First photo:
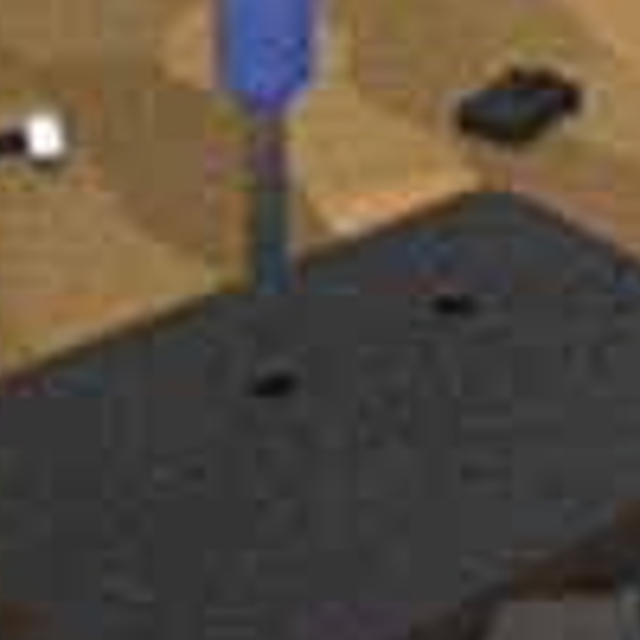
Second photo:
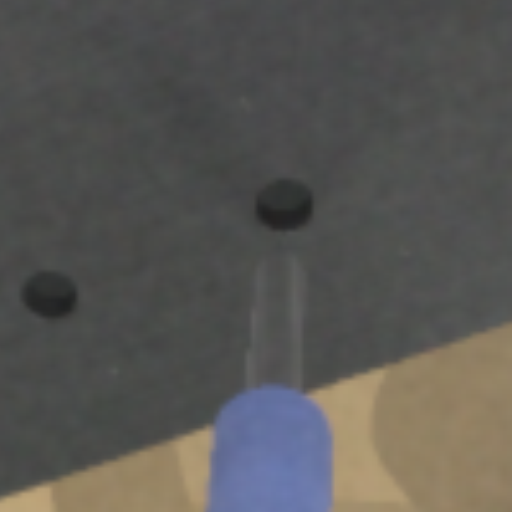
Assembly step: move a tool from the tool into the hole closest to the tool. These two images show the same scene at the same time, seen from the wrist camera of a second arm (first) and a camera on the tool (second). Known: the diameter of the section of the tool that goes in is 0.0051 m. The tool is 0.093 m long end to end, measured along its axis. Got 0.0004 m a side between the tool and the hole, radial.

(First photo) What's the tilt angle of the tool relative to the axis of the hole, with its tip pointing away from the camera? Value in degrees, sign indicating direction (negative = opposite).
-0.4

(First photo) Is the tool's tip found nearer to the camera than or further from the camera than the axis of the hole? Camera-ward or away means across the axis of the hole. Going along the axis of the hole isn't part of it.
Further

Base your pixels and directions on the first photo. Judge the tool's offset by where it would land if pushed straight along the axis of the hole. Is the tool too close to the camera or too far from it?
Too far

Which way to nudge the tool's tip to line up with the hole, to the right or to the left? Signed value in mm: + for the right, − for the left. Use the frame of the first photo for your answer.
0

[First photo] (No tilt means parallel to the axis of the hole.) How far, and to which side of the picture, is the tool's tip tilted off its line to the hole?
1.7° to the left

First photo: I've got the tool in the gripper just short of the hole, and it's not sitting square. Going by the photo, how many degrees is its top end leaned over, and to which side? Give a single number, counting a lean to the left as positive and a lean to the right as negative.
-1.7°

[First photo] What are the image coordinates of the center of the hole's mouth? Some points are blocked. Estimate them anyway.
[272, 383]

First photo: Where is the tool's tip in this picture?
[268, 362]

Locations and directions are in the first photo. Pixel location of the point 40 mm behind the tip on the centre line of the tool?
[262, 45]

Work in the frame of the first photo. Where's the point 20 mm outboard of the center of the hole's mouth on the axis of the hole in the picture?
[263, 231]

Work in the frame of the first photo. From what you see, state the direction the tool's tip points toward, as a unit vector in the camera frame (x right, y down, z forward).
[-0.04, 0.89, 0.46]

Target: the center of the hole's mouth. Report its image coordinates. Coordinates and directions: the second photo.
[284, 208]

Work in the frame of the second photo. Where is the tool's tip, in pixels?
[280, 240]

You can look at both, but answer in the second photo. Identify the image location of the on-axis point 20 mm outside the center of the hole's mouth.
[286, 308]

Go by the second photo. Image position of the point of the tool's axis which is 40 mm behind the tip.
[270, 461]

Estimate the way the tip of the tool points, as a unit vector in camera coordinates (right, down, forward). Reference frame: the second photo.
[0.09, -0.68, 0.73]

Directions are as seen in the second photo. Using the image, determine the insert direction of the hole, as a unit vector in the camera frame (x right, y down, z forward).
[0.06, -0.68, 0.73]

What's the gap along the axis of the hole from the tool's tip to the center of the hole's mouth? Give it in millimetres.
1 mm

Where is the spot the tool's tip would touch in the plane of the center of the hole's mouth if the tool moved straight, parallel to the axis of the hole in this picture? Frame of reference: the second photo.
[280, 236]

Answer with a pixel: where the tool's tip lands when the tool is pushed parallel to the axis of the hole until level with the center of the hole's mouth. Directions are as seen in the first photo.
[269, 368]

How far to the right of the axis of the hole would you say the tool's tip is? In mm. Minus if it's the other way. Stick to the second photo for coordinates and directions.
0
